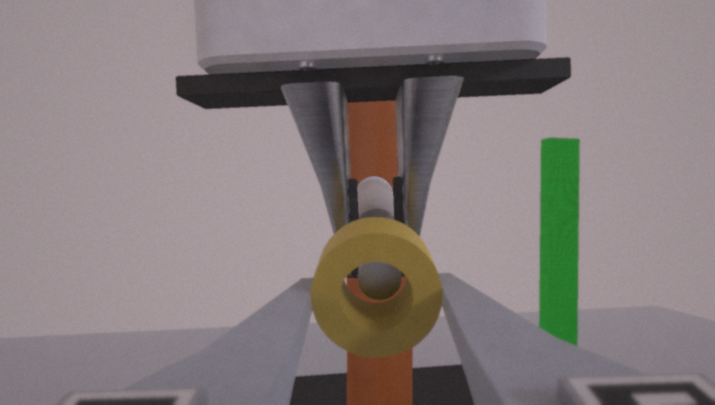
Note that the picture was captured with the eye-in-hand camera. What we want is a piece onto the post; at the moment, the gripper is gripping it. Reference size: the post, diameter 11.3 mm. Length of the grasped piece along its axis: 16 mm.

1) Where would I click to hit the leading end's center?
(375, 272)
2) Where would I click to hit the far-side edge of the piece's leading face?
(378, 326)
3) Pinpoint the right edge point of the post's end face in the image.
(401, 278)
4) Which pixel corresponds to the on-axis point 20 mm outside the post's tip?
(381, 311)
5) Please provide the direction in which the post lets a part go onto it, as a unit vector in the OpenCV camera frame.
[0.02, -0.20, 0.98]
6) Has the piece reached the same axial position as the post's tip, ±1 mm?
yes
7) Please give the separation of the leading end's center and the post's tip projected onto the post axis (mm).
0.2 mm
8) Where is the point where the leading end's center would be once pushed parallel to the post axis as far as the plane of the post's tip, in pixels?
(375, 272)
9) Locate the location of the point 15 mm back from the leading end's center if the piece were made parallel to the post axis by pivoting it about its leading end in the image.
(376, 294)
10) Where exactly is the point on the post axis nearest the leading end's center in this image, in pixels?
(379, 279)
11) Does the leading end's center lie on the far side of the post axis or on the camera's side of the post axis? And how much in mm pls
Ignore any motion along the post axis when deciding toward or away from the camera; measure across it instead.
camera's side, 1.9 mm
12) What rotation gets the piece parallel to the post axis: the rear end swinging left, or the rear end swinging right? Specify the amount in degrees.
right, 0.1°
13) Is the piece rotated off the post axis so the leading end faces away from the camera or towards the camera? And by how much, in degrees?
0.0°
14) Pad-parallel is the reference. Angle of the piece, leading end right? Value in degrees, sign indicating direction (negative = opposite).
0.0
